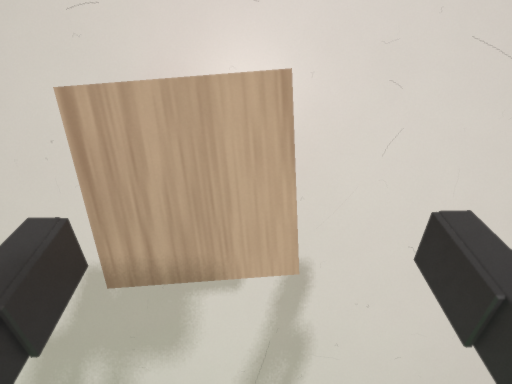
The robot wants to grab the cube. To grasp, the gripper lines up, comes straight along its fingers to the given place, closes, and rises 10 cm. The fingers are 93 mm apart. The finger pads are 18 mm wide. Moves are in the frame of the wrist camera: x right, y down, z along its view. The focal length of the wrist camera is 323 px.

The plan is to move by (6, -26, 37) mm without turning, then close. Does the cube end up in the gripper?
No.

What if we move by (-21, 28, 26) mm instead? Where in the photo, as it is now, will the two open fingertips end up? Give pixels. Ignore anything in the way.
(61, 311) and (325, 306)

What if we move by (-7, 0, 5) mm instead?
(64, 239) and (386, 233)

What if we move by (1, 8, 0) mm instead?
(83, 271) and (425, 265)

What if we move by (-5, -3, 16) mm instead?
(92, 226) and (381, 221)

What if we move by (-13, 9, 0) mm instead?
(32, 277) and (375, 270)

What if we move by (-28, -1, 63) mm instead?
(92, 218) and (292, 215)

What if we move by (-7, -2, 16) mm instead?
(85, 229) and (374, 224)
